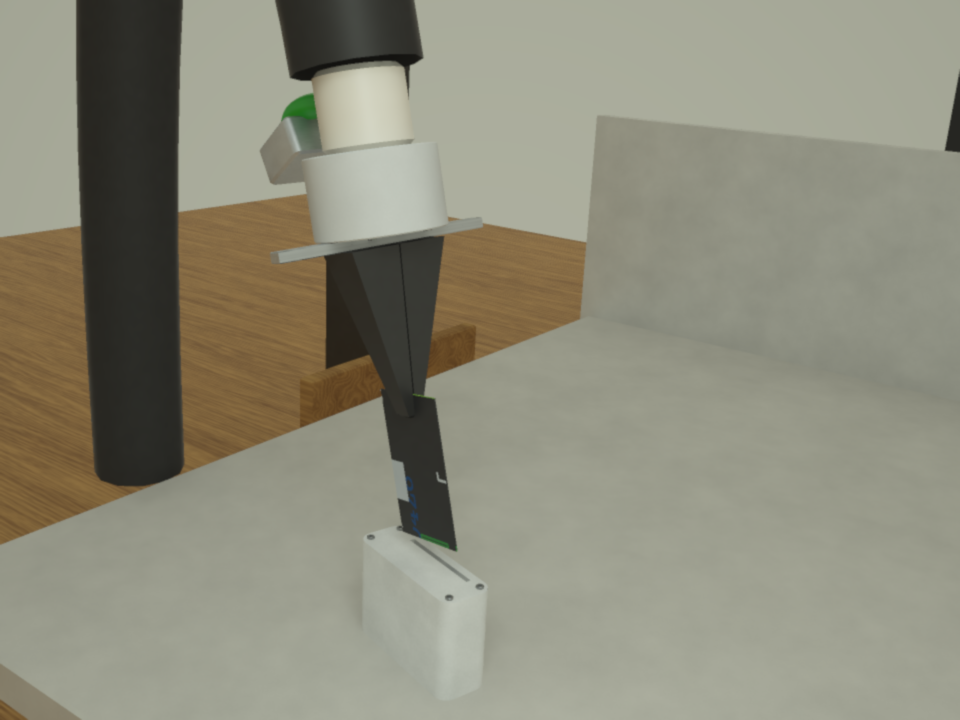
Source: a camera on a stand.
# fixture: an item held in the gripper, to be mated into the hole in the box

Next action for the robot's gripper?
Tilt the item's top 10 deg right and 8 deg to the near side, pivoting on its tip. Move the item 6.2 mm right and 9.9 mm to the far side. Then slide it straight in.
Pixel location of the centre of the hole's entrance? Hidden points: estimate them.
(439, 559)
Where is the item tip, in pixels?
(429, 541)
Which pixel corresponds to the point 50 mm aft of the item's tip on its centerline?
(416, 456)
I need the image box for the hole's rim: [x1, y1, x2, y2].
[410, 538, 470, 581]
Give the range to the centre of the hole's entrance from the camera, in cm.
60.3 cm
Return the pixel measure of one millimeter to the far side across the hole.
0.9
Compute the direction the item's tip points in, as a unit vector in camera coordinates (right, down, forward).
[0.13, 0.98, 0.17]
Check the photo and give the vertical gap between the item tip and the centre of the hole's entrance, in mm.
16.9 mm
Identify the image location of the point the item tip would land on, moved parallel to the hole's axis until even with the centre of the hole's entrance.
(428, 568)
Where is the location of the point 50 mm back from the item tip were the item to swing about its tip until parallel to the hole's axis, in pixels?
(432, 459)
